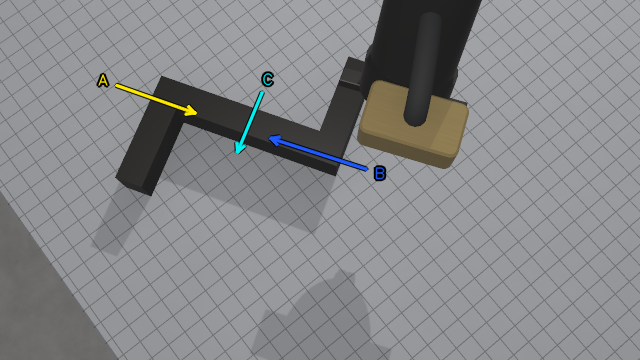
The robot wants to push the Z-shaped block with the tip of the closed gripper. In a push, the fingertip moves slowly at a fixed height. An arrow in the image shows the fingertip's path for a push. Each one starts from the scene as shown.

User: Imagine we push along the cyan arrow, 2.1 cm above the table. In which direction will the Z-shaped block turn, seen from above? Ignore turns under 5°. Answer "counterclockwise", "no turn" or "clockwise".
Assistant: no turn

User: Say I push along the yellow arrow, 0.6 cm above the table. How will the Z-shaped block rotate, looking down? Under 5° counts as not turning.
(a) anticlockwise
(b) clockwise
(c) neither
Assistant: c
